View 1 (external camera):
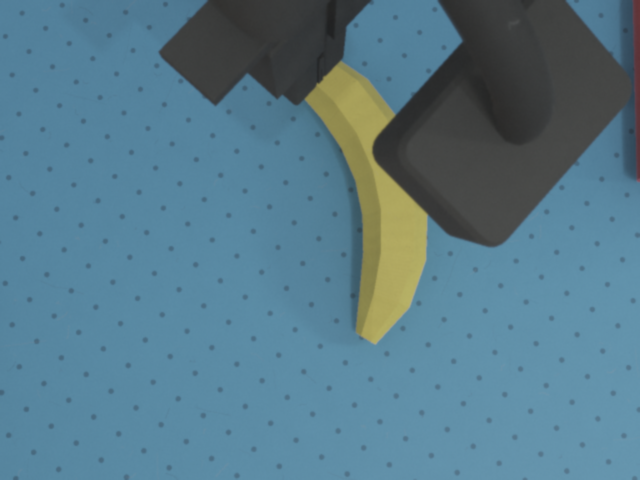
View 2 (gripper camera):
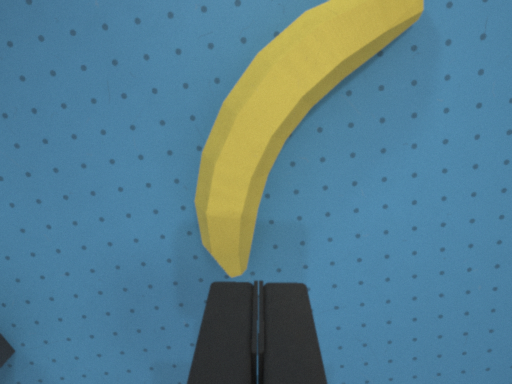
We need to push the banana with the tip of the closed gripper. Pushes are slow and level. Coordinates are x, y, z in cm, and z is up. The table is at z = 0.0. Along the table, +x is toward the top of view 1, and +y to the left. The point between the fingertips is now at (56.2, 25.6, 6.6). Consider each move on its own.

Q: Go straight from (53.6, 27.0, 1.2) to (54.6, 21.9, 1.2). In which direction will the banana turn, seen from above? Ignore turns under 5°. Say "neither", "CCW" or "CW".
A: CW

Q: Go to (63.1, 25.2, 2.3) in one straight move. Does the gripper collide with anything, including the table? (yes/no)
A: no
